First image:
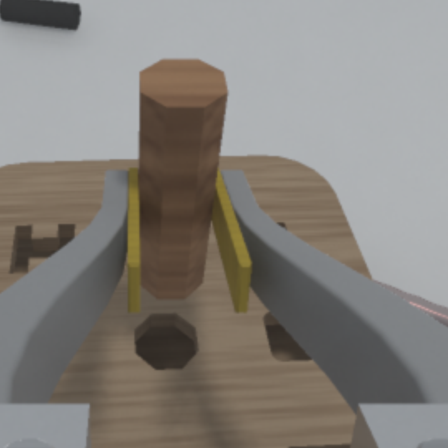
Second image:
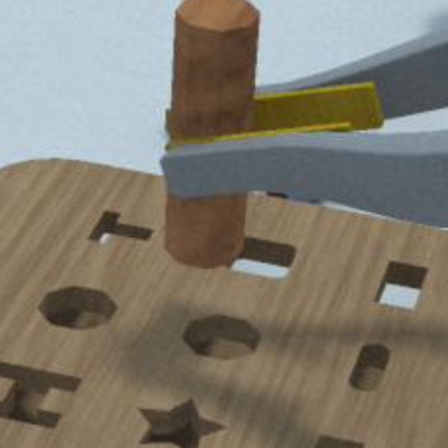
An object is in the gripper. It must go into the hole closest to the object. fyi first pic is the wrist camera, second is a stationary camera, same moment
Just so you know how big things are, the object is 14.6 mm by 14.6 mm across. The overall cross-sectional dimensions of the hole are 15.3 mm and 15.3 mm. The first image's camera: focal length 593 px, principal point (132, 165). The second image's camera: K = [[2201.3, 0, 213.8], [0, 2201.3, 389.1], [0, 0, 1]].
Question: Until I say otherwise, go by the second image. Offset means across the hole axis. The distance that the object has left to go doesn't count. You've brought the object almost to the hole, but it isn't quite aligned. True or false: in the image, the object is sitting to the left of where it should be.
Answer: True

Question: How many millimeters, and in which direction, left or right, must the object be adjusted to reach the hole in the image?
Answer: 5 mm, right

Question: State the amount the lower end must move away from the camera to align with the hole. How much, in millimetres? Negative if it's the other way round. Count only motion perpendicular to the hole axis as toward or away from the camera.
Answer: -2

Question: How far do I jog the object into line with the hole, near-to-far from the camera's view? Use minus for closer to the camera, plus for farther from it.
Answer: -2 mm

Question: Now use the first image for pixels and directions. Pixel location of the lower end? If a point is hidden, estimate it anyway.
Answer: (169, 272)

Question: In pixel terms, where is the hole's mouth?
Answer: (166, 340)

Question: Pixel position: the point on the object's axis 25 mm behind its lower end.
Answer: (175, 194)

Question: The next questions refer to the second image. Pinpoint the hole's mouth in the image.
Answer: (221, 337)

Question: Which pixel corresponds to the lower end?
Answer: (203, 247)

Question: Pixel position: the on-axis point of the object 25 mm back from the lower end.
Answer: (210, 137)

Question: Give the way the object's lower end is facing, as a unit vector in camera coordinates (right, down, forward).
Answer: [-0.05, 0.81, 0.59]

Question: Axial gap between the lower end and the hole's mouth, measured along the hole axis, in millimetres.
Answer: 20 mm

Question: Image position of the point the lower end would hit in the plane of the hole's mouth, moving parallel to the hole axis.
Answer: (198, 330)

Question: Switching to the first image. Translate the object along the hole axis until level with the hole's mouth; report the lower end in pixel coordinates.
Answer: (166, 322)
